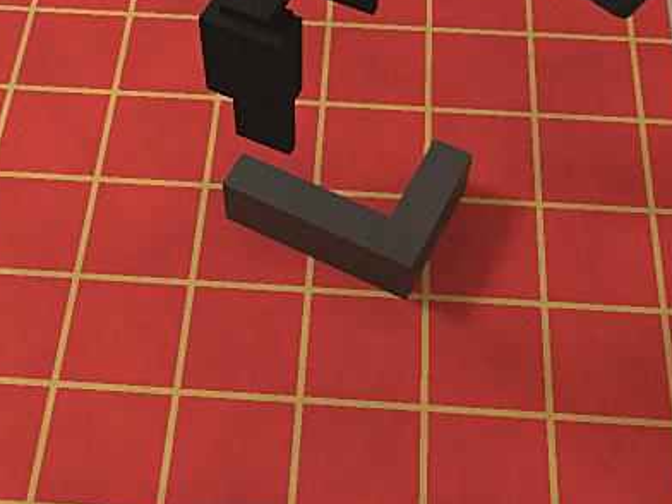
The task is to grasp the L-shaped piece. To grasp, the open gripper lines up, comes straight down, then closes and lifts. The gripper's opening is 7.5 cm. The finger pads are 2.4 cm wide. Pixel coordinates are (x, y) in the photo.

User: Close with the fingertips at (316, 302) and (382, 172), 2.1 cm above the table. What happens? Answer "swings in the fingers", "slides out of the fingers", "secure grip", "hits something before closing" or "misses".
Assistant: secure grip
